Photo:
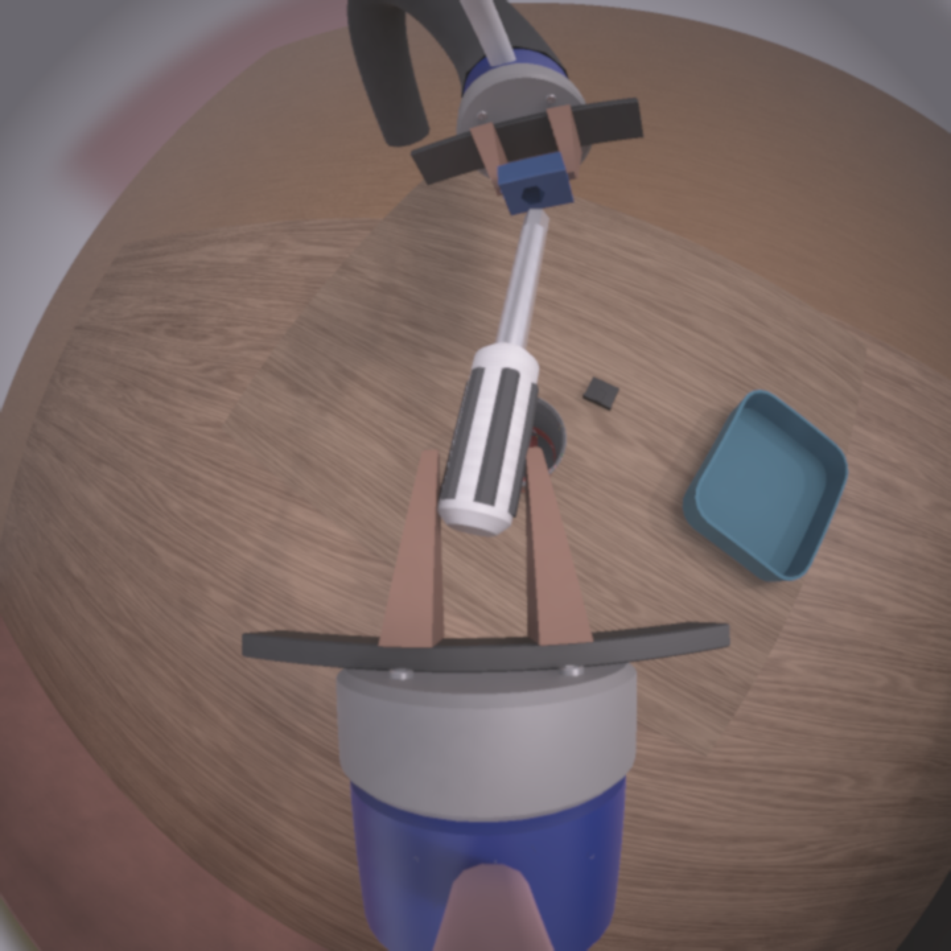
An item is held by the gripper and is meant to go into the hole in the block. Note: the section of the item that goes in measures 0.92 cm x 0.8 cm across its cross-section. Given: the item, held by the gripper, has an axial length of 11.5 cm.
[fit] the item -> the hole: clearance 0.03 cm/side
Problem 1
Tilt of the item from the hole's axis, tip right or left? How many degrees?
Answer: 12° right
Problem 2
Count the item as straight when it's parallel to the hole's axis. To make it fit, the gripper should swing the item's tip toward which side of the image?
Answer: Left
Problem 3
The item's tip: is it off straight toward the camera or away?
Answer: Toward, by 2°.
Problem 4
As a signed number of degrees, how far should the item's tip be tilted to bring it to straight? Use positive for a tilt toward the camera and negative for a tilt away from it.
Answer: -2°
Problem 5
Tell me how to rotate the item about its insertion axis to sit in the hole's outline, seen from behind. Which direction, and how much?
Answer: Counterclockwise, 10 degrees
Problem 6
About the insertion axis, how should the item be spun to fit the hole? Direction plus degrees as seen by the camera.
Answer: CCW 10°
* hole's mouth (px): (532, 195)
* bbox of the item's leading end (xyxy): [526, 209, 547, 224]
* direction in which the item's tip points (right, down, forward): [0.20, -0.94, 0.28]
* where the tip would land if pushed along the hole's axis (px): (533, 195)
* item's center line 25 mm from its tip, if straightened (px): (543, 258)
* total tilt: 12°
